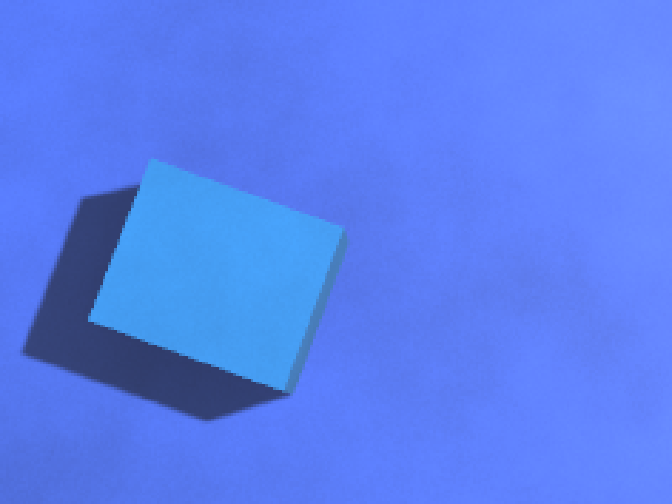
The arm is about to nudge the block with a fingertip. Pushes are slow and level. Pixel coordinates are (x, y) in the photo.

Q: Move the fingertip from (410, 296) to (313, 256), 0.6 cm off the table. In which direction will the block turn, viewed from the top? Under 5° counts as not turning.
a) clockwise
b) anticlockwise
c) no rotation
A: b
